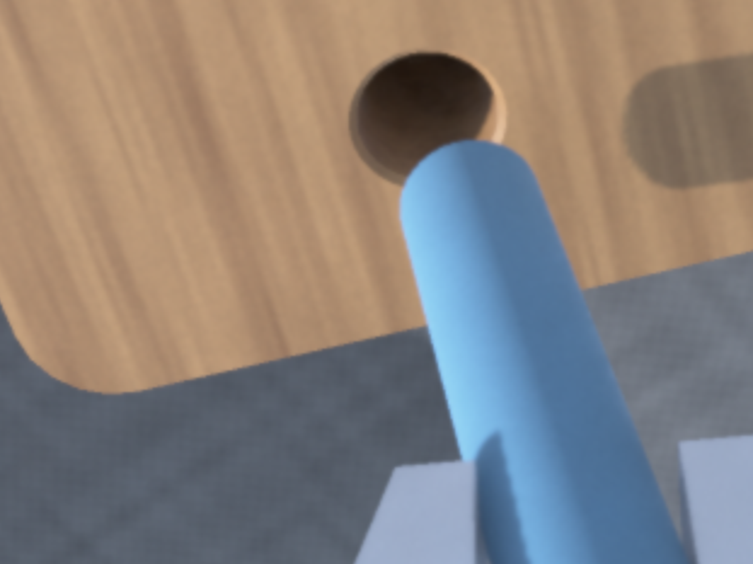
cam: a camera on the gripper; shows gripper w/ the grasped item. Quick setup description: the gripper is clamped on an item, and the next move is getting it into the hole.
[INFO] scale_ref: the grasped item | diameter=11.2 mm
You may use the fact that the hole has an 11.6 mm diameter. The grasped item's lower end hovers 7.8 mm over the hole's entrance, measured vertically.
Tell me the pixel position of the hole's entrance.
[427, 120]
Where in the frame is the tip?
[470, 204]
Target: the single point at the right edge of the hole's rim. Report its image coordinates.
[498, 113]
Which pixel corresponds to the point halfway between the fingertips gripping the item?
[579, 495]
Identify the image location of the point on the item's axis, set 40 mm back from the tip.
[564, 494]
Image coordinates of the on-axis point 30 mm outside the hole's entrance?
[441, 323]
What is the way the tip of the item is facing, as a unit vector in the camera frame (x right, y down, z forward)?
[-0.08, -0.57, 0.82]
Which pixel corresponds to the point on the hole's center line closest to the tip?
[430, 167]
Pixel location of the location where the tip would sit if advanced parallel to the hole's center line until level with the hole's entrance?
[465, 157]
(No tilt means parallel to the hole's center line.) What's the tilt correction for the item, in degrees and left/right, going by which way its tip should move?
6° right
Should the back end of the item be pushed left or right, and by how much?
Left, 6°
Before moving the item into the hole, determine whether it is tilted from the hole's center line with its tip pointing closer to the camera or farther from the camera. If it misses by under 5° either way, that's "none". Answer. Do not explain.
none
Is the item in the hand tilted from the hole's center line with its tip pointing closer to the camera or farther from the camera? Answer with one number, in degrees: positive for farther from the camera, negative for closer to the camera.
2
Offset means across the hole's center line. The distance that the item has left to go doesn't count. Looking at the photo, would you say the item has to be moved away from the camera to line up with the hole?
No
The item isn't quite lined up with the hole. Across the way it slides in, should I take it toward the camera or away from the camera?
toward
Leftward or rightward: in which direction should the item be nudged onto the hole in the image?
Leftward
